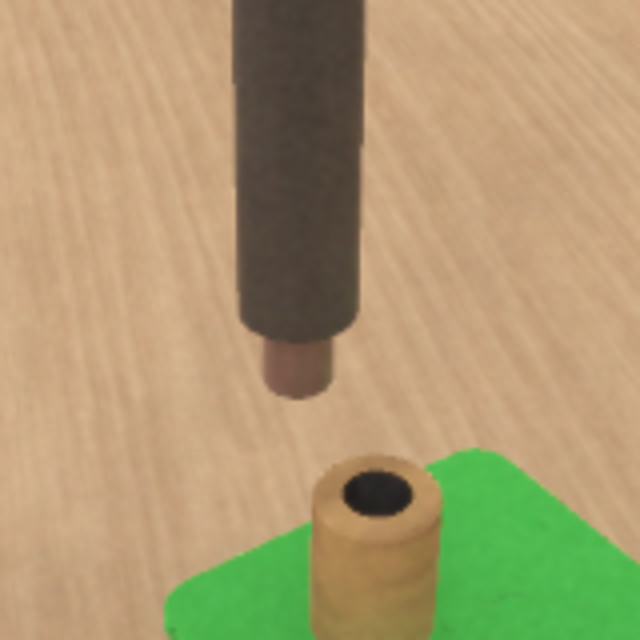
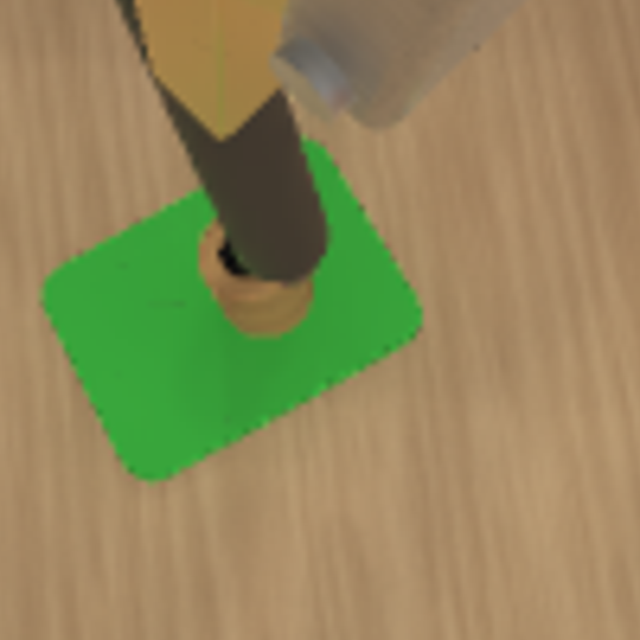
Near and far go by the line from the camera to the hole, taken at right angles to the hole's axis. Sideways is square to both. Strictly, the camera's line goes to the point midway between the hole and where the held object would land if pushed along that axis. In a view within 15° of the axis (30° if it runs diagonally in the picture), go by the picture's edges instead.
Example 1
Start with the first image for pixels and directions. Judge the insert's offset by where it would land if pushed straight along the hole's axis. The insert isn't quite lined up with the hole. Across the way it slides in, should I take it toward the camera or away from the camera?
toward

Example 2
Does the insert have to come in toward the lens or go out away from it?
in

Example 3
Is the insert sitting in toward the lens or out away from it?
out

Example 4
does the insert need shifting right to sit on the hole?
yes

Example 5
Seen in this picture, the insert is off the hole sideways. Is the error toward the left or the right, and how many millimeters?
Toward the left, 7.4 mm
